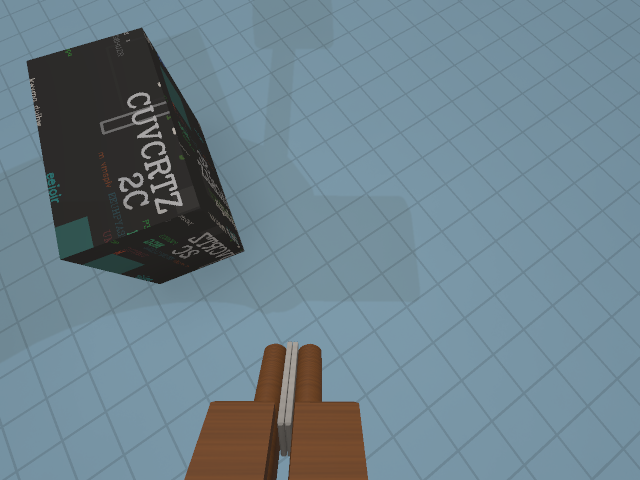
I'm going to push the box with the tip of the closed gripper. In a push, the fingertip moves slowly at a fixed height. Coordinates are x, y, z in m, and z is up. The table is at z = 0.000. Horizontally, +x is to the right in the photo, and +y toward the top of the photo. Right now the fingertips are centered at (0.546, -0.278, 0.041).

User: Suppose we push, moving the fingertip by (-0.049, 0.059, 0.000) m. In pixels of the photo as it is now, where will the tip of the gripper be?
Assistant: (189, 219)

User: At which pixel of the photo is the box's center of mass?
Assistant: (152, 170)

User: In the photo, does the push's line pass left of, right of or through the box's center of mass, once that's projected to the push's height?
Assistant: Through it

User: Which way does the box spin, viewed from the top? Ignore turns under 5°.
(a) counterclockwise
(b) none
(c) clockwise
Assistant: b

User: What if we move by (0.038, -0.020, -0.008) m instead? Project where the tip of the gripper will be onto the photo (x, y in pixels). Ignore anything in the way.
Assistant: (387, 408)
